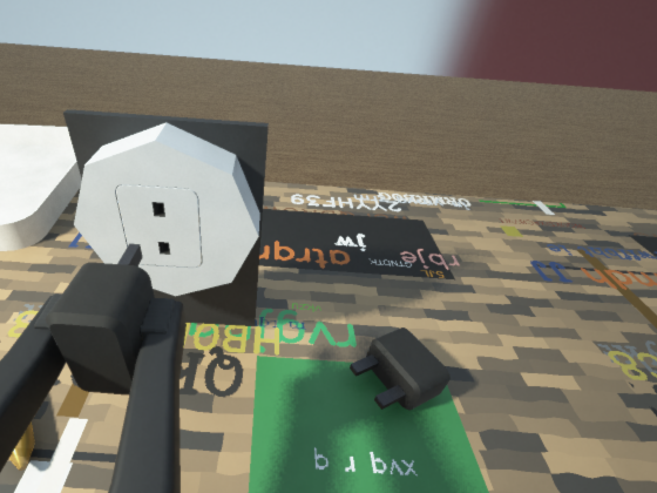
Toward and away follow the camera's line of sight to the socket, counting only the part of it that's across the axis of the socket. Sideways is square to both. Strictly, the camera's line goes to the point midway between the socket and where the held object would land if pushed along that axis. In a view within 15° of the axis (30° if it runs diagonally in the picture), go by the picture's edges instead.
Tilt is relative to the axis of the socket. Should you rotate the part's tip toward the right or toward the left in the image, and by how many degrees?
Toward the left, 2.5°
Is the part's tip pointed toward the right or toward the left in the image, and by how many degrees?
Toward the right, 2.5°
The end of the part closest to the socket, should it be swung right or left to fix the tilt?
It should be swung left.
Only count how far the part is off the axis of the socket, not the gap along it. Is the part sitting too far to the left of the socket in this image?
Yes
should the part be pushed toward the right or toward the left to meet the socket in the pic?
toward the right
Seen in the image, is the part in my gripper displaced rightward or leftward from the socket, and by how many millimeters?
Leftward, 0.9 mm
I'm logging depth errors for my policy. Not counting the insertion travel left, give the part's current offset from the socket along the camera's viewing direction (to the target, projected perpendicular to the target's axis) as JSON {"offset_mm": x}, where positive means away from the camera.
{"offset_mm": -1.3}
